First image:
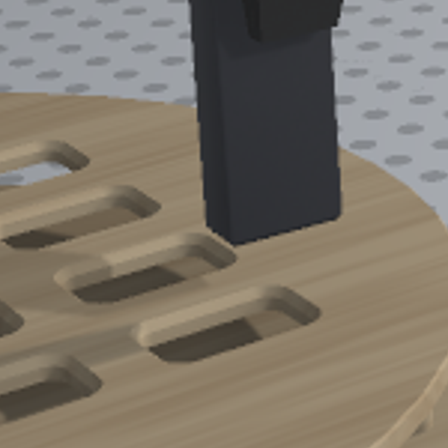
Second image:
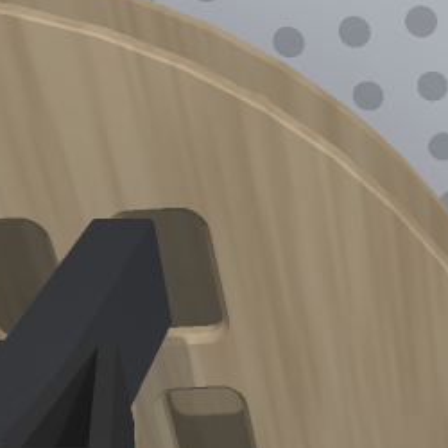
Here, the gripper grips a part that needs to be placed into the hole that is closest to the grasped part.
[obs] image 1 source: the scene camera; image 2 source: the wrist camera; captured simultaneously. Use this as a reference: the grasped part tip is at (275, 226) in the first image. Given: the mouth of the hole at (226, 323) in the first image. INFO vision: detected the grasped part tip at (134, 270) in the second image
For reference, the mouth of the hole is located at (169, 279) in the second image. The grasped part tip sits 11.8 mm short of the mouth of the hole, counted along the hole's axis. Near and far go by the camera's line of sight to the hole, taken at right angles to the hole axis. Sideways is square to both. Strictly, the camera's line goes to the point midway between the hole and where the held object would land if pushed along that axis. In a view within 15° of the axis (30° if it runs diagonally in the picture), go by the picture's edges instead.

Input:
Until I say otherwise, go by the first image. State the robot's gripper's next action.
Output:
Turn the part 3° anticlockwise, as seen from its back end. Shift the part 7.4 mm to the left and 3.8 mm nearer to the camera. Then push it straight in.
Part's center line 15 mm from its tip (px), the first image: (267, 123)
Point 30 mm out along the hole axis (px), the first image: (211, 117)
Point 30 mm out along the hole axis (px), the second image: (111, 396)
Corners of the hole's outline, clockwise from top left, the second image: (109, 219), (197, 213), (224, 335), (142, 340)
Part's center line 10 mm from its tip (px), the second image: (112, 307)
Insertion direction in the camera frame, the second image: [-0.01, -0.50, 0.86]
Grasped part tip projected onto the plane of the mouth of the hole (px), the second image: (156, 231)
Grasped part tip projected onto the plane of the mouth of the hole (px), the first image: (280, 305)
